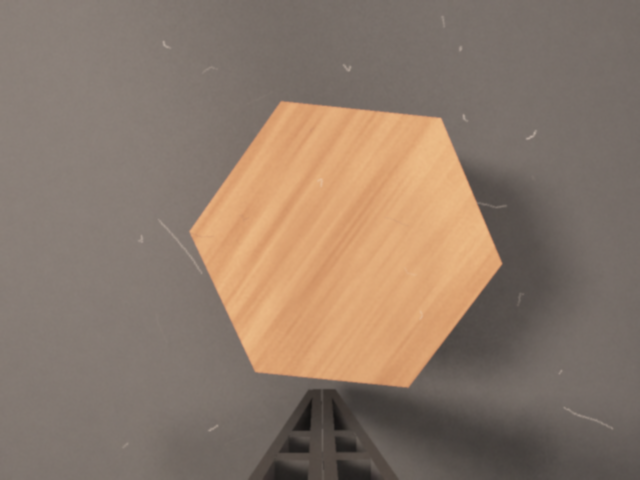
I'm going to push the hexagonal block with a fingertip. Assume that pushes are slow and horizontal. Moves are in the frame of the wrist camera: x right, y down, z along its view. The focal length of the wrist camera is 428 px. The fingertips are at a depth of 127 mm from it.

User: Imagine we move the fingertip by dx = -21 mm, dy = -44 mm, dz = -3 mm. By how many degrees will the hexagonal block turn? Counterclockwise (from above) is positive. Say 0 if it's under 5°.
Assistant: -35
